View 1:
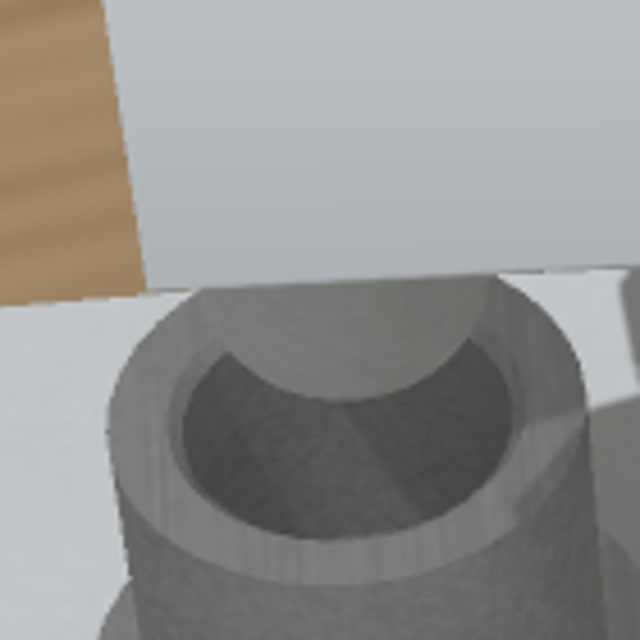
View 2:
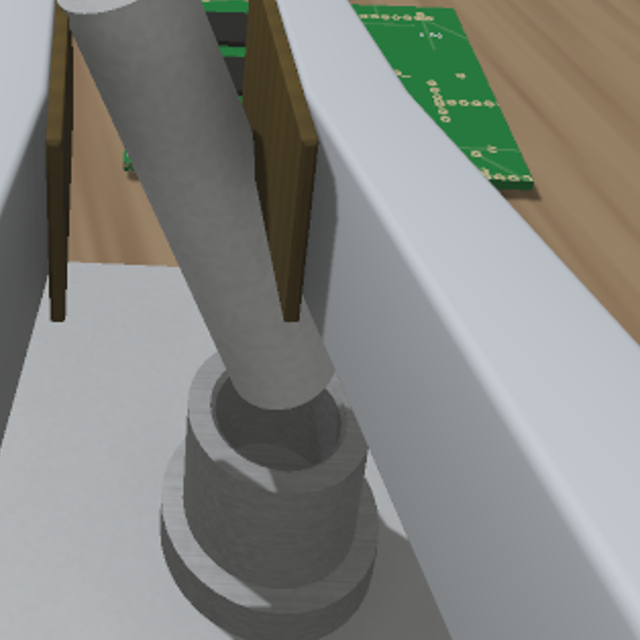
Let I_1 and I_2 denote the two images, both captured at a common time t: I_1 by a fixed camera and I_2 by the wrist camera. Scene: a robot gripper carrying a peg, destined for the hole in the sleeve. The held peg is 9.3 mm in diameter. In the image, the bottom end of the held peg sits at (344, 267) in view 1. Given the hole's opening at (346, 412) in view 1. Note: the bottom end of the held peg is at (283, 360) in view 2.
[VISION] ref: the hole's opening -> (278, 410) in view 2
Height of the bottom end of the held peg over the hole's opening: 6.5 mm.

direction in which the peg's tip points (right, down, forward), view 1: [-0.04, 0.32, 0.95]
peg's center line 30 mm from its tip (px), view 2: (163, 79)
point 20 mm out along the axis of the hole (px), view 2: (296, 231)
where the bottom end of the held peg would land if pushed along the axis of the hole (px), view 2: (277, 414)
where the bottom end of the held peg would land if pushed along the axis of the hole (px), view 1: (362, 413)
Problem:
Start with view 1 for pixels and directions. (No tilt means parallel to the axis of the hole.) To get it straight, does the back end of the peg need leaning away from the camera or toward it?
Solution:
Away from the camera
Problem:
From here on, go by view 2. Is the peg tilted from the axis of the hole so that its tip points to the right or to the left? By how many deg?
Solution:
right, 20.5°
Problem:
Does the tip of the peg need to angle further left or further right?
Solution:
Further left
